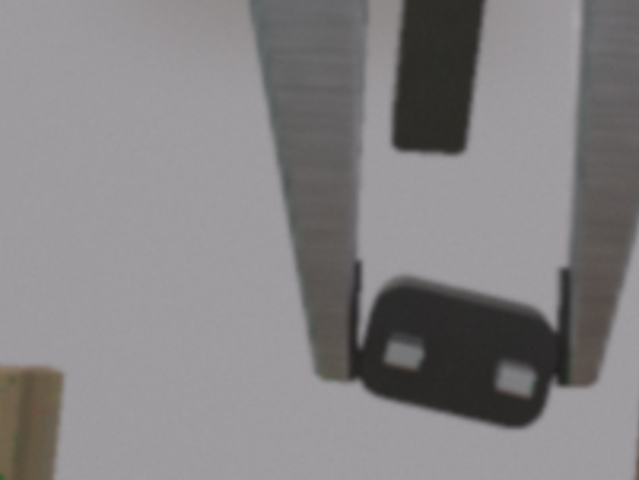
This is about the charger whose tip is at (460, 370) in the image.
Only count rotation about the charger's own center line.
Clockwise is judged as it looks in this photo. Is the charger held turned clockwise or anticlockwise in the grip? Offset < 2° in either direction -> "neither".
Clockwise
